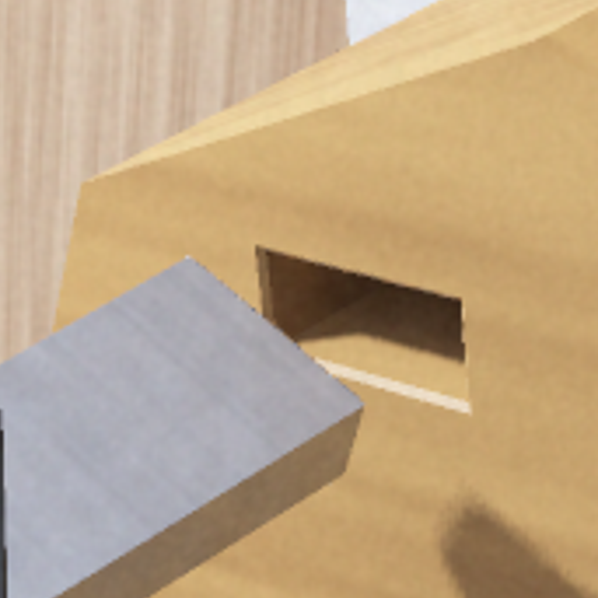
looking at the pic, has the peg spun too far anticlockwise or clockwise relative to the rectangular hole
clockwise
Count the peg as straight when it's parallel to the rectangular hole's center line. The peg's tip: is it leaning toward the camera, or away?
toward
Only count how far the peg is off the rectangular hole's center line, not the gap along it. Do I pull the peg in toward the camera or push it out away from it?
Push it out away from the camera, 3 mm.
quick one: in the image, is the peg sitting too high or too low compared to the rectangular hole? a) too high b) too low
a
